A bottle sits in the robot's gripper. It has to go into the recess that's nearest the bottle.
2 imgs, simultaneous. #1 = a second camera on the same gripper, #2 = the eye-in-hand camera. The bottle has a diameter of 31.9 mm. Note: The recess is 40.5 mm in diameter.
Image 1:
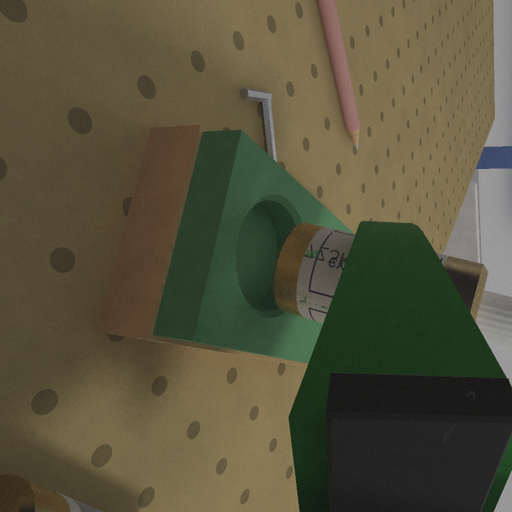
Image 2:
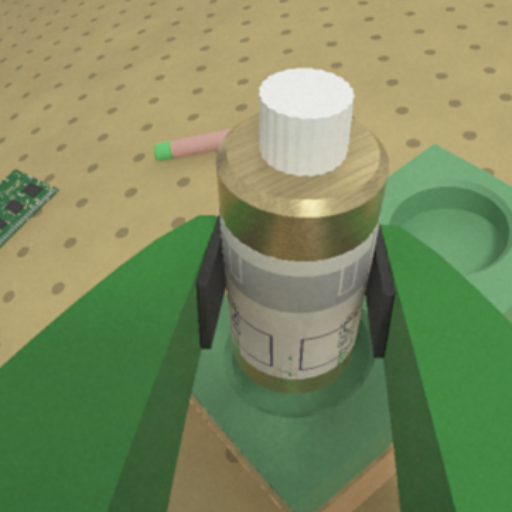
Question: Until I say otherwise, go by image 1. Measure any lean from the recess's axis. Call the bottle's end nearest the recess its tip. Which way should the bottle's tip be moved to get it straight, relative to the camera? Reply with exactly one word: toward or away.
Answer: away
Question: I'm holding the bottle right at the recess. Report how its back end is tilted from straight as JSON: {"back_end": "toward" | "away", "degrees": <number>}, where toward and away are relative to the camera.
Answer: {"back_end": "away", "degrees": 7}
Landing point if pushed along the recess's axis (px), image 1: (268, 265)
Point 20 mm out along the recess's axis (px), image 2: (285, 306)
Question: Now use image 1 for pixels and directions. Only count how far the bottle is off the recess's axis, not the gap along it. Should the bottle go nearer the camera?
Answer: No
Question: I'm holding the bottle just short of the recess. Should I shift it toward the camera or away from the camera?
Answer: I should shift it away from the camera.
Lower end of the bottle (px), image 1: (292, 266)
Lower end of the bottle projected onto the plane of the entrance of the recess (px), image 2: (299, 362)
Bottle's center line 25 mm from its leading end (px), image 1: (359, 283)
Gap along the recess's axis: 9.5 mm
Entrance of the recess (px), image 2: (298, 347)
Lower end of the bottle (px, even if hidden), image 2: (292, 344)
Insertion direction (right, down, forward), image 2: [0.15, 0.65, 0.75]
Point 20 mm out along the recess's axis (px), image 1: (325, 260)
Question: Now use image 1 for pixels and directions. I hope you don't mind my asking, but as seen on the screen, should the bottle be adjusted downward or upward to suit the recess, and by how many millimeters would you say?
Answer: Upward, 3.0 mm
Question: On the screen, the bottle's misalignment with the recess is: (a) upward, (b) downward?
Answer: (b) downward
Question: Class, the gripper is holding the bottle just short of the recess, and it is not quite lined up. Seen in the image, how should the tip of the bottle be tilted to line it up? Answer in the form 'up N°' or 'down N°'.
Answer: down 10°
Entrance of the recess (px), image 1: (276, 257)
